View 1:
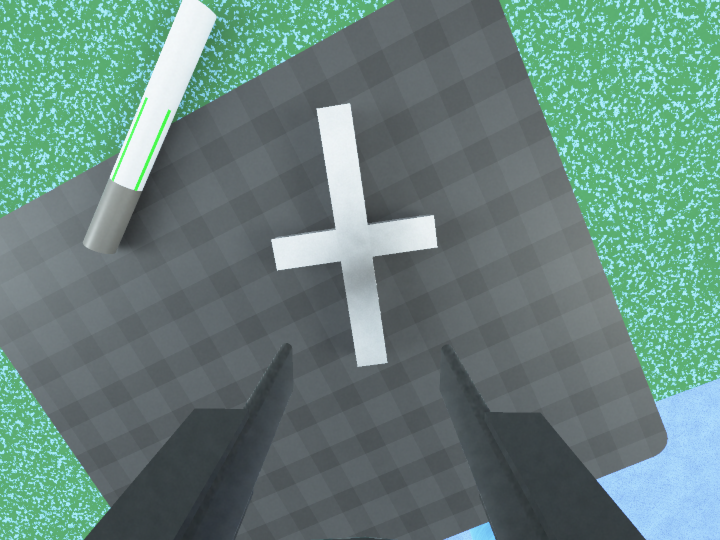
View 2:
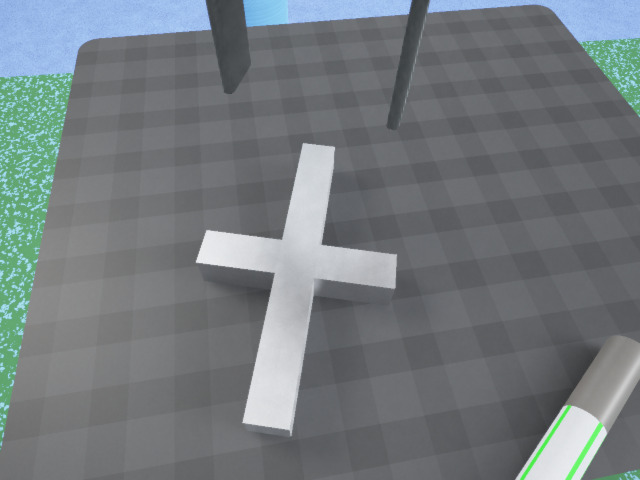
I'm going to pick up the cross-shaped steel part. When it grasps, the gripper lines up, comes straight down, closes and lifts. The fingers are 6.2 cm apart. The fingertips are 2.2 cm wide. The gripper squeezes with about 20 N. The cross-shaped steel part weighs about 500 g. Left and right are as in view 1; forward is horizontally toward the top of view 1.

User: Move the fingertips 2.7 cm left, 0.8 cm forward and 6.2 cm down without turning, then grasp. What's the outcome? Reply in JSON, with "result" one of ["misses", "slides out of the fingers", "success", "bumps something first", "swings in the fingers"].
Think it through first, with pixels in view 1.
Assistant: Open fingertips: [267, 308] and [373, 309]
Their height above the table: 0.6 cm
Way in: a finger hits the cross-shaped steel part at [377, 332].
Answer: {"result": "bumps something first"}

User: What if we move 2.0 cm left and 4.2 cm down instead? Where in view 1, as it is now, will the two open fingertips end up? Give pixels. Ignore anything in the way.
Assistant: [271, 332] and [387, 333]

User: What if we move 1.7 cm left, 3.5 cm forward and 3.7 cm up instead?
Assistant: [212, 311] and [412, 313]

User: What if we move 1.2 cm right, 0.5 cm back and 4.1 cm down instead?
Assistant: [330, 342] and [446, 343]

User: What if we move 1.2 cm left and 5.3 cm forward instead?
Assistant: [260, 243] and [415, 243]

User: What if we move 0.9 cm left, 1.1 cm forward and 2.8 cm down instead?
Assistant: [285, 321] and [411, 322]

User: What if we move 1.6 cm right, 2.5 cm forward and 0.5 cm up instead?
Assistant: [329, 312] and [485, 314]

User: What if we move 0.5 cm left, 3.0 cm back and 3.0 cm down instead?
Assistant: [297, 395] and [416, 397]

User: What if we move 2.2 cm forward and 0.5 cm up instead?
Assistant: [289, 321] and [444, 322]
